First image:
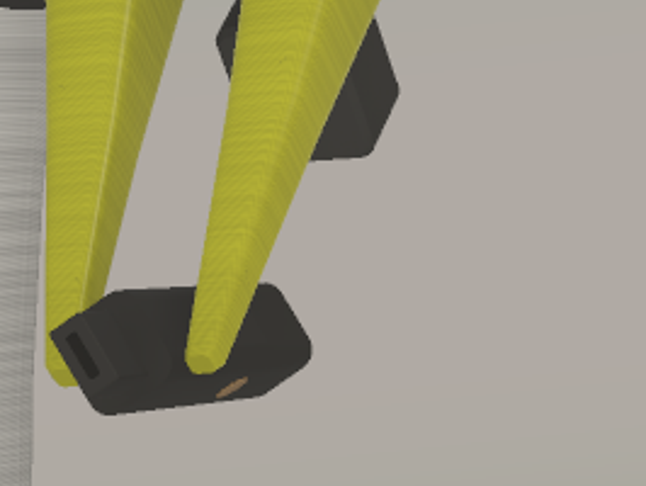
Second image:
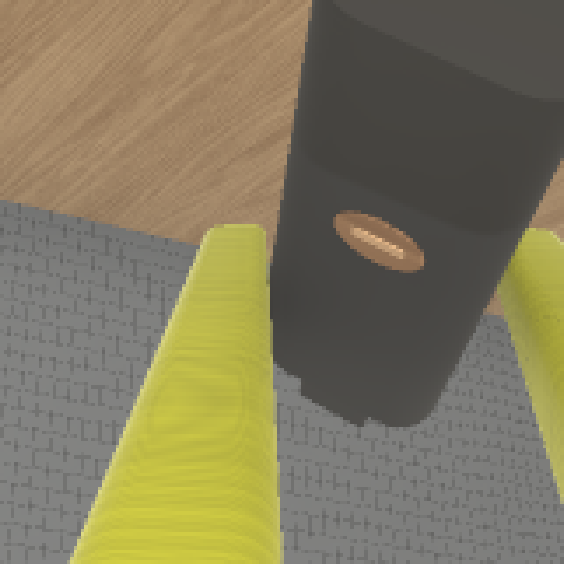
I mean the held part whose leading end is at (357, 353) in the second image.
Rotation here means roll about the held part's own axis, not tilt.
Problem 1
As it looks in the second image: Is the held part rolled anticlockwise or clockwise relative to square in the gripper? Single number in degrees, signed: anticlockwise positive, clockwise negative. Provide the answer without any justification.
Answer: -27.3
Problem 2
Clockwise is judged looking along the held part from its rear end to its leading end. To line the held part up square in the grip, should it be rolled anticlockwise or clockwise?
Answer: anticlockwise
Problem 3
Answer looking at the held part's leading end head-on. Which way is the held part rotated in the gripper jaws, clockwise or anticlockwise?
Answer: anticlockwise
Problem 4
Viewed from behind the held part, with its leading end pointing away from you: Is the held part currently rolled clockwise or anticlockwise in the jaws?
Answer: clockwise
